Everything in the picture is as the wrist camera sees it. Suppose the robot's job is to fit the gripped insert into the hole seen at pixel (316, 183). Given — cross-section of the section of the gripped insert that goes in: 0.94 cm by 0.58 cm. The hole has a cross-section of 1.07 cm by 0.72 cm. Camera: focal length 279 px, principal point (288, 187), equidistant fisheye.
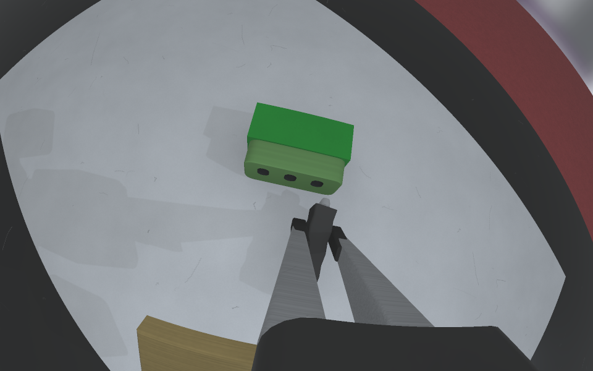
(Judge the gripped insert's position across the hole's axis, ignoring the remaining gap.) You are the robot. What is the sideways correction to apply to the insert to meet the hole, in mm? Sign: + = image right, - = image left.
-6.6 mm
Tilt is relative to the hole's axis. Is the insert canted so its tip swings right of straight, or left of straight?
Right
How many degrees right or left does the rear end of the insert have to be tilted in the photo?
6° right.
